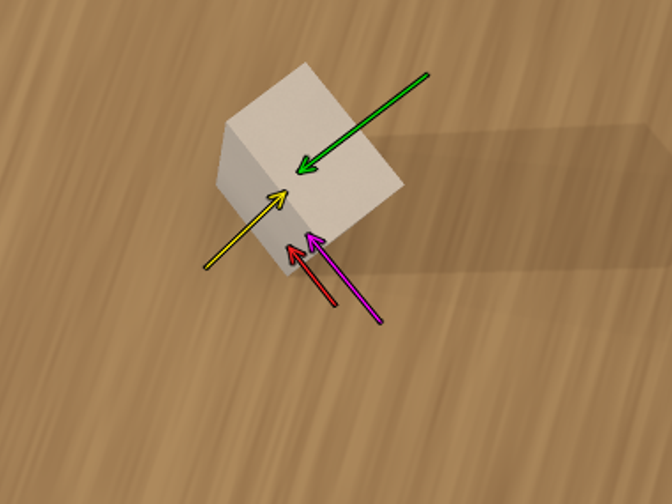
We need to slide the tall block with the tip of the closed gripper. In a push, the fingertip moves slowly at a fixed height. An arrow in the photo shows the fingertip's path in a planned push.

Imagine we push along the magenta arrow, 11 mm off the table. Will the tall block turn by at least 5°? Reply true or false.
false

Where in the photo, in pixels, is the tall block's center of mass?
[294, 185]

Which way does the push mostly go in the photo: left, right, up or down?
up
